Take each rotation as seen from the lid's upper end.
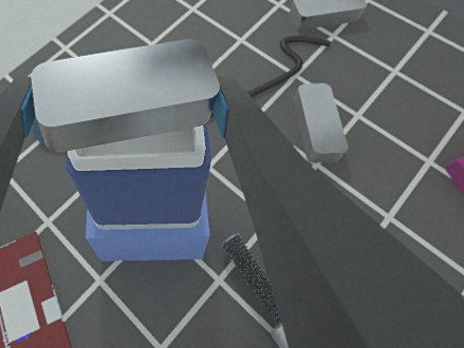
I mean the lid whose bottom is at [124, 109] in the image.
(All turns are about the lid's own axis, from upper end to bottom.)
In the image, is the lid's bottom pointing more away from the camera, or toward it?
Away
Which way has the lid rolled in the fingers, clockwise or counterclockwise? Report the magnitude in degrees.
12 deg counterclockwise
